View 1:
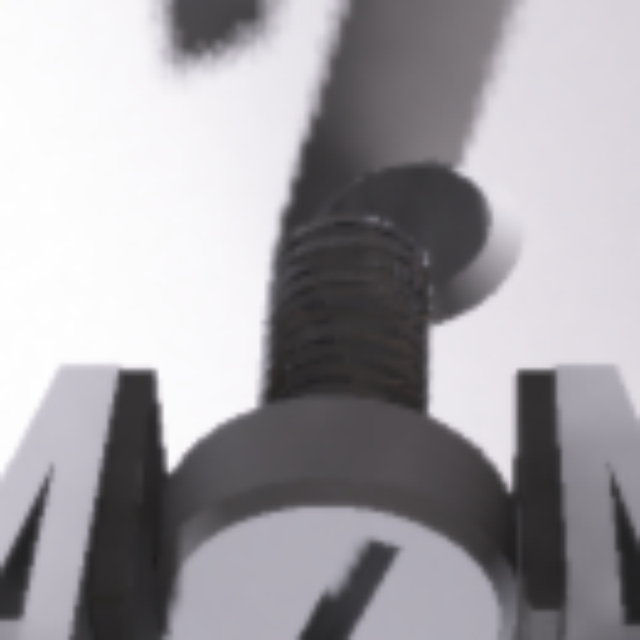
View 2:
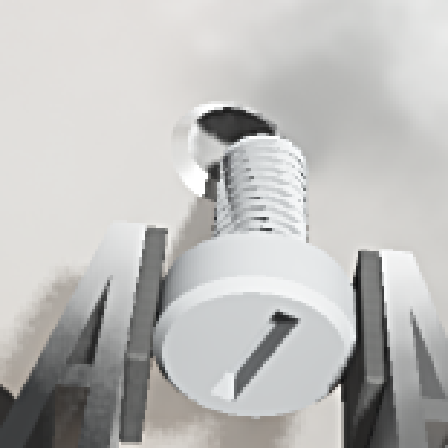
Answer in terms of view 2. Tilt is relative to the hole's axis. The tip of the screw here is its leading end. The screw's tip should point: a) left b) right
b
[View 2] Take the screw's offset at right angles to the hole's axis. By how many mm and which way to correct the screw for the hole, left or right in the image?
4.6 mm left
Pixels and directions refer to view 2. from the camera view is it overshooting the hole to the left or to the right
to the right
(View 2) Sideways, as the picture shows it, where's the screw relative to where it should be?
Too far right
